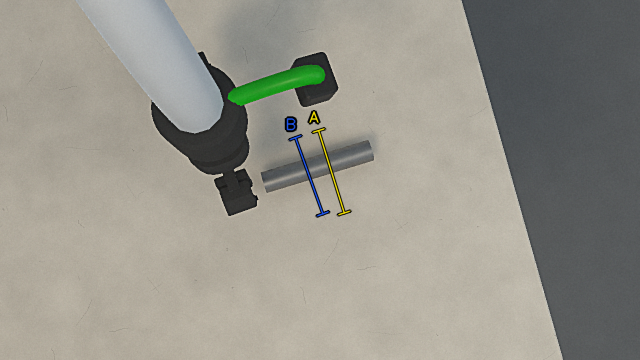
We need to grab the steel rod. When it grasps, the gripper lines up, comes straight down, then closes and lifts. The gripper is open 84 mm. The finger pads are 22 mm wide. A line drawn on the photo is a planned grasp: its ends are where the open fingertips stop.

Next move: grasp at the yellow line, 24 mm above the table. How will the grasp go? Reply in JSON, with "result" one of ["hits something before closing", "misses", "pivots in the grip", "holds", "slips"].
{"result": "misses"}
